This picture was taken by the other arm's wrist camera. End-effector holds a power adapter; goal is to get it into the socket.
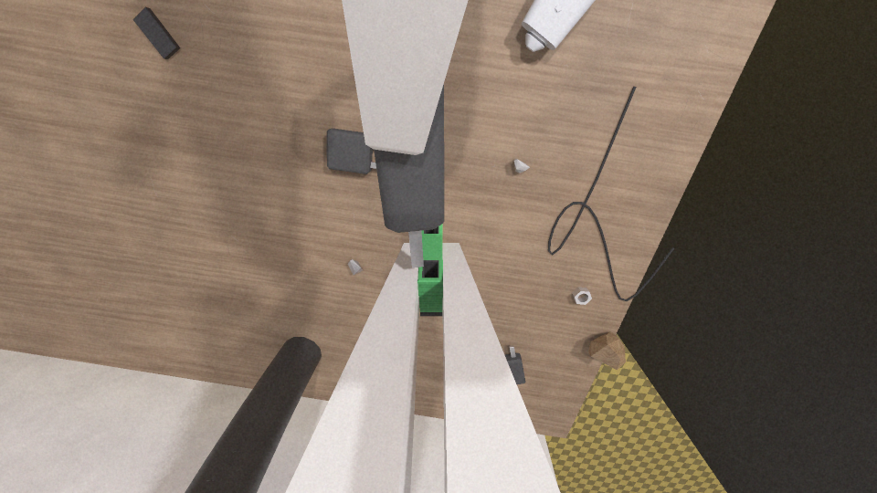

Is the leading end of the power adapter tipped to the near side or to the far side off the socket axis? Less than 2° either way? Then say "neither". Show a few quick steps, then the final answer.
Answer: Leading end at (414, 243)
30 mm back along its center line: (408, 168)
If it were straight, that would be at (409, 175)
The difference has a component of 7.7 px to the far side
At about 1.79 px/mm, that's 7.7 / 1.79 = 4.3 mm
Its tail end leans asin(4.3 / 30) = 8° that way, so its leading end points to the near side
Final answer: near side

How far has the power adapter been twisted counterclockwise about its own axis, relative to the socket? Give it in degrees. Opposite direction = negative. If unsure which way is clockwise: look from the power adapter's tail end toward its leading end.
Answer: 8

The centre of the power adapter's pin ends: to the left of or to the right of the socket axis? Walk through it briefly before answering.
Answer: Leading end at (414, 243), socket at (431, 246)
Gap along the axis ≈ 2.1 mm
Pushed straight in, it lands at (414, 247)
Its miss has a component of 16.2 px left
Scale that way ≈ 2.63 px/mm
Offset = 16.2 / 2.63 = 6.2 mm
Final answer: left

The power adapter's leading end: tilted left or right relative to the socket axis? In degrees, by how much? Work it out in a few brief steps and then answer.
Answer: Leading end at (414, 243)
30 mm back along its center line: (408, 168)
If it were straight, that would be at (409, 175)
The difference has a component of 0.7 px left
At about 3.2 px/mm, that's 0.7 / 3.2 = 0.2 mm
Its tail end leans asin(0.2 / 30) = 0° that way
Final answer: 0°

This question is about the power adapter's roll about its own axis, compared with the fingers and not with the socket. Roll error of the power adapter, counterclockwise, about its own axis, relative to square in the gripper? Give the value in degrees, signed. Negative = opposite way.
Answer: 8

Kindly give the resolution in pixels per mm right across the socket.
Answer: 2.6

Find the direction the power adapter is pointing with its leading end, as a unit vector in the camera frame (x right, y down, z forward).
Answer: [0.02, 0.79, 0.62]

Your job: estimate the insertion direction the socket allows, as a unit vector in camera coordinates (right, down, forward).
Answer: [0.00, 0.69, 0.72]

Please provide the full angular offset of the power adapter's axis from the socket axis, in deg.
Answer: 8
